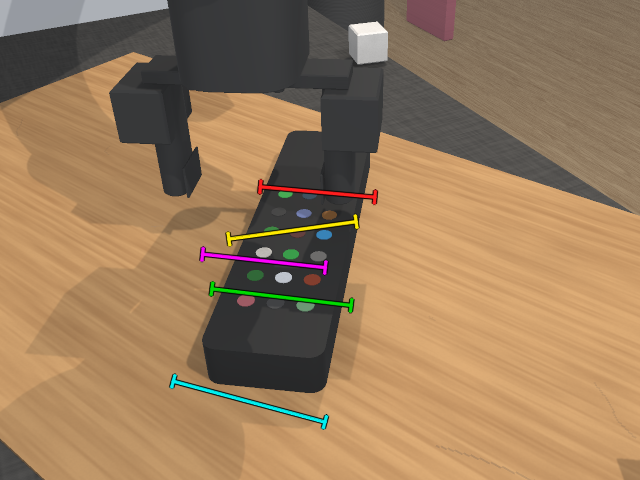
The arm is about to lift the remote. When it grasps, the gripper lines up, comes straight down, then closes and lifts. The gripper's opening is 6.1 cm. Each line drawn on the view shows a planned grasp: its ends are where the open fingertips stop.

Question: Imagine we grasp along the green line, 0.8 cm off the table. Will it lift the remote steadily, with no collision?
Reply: Yes.
